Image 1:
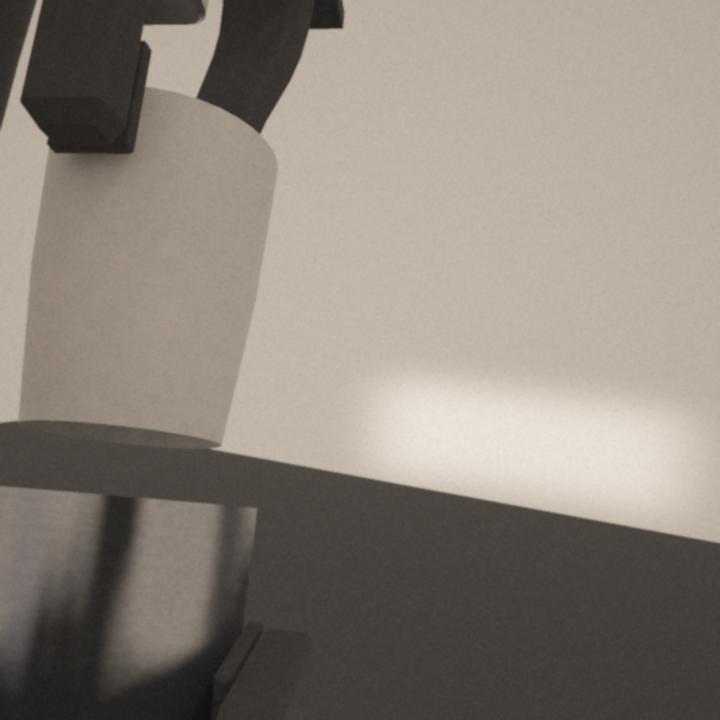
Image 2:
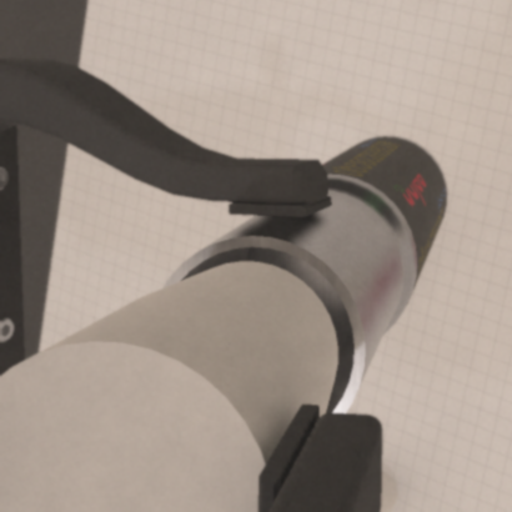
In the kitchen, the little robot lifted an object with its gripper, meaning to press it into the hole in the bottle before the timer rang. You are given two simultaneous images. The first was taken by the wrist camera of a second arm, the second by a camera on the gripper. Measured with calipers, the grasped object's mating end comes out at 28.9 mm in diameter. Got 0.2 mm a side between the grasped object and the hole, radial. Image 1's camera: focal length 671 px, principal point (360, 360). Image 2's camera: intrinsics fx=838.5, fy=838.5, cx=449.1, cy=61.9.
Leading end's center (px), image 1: (124, 435)
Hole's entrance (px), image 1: (125, 497)
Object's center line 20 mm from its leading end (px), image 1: (148, 288)
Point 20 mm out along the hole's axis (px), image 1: (150, 340)
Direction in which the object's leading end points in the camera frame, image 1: [-0.08, 0.97, -0.23]
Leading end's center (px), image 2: (248, 351)
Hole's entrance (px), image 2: (255, 347)
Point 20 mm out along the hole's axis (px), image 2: (204, 404)
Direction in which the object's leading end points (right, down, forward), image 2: [0.08, -0.01, 1.00]
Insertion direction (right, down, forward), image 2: [0.08, -0.01, 1.00]
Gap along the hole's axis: 7.6 mm
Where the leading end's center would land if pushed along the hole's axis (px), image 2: (264, 333)
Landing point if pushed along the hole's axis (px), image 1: (114, 496)
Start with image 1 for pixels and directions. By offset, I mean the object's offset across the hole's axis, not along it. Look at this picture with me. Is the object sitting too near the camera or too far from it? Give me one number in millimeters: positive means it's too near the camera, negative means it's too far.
-2.2 mm
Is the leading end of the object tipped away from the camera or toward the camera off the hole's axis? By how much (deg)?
0.0°
